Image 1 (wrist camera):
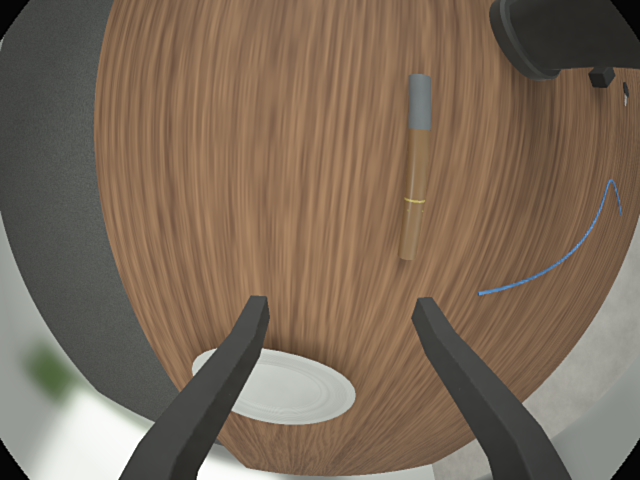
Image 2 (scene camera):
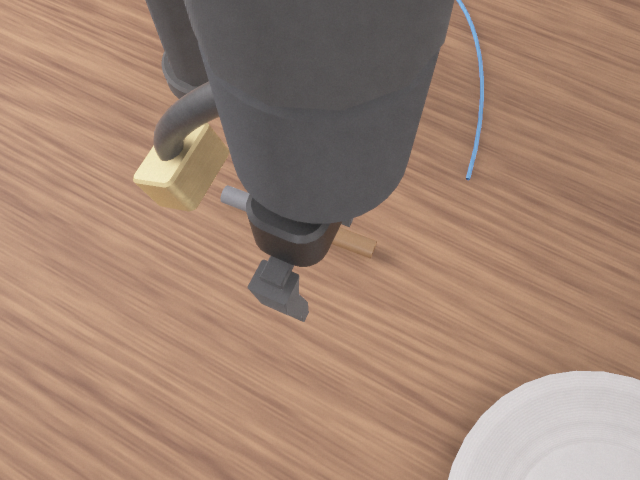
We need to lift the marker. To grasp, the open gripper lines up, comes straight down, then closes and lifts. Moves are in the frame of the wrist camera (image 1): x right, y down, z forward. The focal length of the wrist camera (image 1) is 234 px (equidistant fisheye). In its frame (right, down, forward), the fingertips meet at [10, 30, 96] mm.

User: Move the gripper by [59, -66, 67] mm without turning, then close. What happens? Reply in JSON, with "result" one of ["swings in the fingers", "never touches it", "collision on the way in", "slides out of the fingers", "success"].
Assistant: {"result": "success"}
